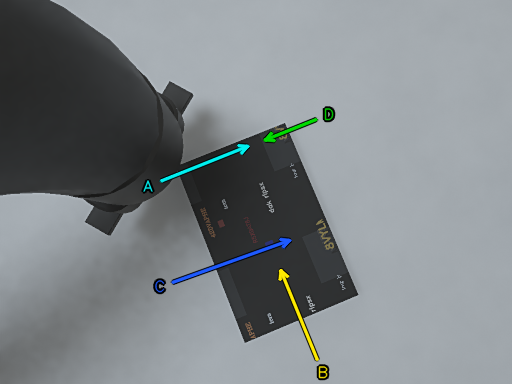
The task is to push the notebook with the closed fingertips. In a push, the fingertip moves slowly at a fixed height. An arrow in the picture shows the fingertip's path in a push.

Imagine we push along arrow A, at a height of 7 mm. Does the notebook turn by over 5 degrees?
Yes.
